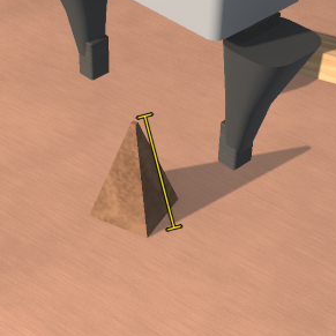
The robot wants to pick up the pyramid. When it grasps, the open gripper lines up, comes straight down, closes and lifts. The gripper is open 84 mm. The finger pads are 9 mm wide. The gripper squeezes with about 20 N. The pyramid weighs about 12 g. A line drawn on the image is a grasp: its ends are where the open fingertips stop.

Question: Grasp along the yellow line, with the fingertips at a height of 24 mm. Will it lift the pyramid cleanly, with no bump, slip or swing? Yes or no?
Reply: No
